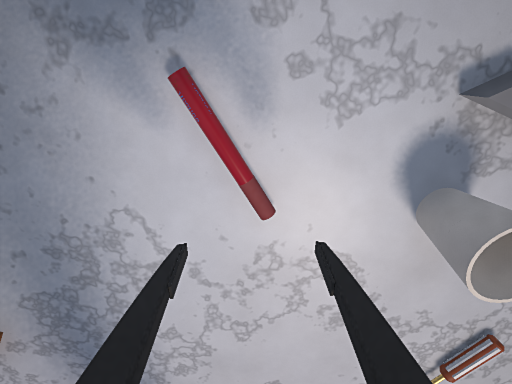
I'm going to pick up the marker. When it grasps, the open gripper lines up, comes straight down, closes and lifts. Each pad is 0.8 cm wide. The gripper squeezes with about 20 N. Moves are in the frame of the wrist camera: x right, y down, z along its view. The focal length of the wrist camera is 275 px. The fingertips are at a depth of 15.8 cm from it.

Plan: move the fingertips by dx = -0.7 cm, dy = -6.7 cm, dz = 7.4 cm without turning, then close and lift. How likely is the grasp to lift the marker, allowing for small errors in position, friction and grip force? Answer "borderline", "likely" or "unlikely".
borderline

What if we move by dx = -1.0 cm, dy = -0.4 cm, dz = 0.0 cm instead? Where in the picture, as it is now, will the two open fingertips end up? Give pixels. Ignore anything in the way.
[170, 240] and [297, 238]

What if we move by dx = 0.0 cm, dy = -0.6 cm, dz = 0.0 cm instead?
[187, 237] and [314, 235]

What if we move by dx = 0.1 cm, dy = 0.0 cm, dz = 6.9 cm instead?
[209, 231] and [297, 230]

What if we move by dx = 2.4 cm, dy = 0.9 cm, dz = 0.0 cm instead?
[230, 263] and [357, 261]

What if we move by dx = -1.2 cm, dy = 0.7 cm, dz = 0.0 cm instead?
[166, 261] and [294, 259]

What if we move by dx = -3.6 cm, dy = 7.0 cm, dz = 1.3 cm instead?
[134, 357] and [253, 355]

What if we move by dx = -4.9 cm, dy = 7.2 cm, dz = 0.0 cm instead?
[102, 374] and [230, 371]

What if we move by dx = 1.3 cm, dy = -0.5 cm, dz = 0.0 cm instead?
[211, 239] and [338, 237]
